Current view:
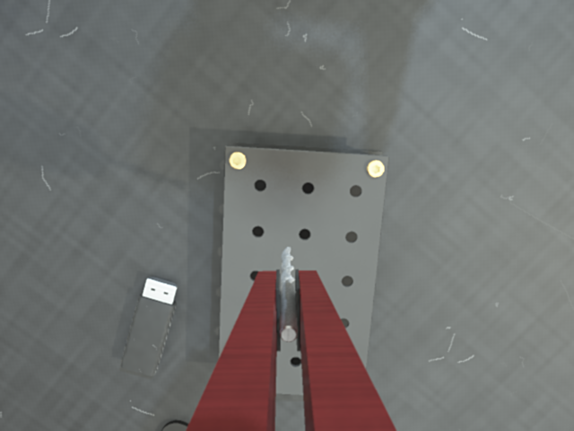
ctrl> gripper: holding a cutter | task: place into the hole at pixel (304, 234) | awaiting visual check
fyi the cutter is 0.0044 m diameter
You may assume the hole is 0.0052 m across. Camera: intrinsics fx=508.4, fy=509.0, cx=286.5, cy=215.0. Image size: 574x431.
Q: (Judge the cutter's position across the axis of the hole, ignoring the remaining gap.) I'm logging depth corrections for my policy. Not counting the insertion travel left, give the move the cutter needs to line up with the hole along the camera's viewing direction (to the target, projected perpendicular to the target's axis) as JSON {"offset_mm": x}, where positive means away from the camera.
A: {"offset_mm": 2.1}

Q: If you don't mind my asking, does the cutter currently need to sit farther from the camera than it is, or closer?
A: farther

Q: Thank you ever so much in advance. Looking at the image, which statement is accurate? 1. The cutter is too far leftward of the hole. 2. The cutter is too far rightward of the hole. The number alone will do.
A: 1

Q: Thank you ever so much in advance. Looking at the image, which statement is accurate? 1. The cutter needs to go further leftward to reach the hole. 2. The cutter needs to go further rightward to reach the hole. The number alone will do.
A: 2

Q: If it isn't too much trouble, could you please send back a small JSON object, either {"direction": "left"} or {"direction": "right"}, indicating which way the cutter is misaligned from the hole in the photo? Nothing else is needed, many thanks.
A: {"direction": "left"}
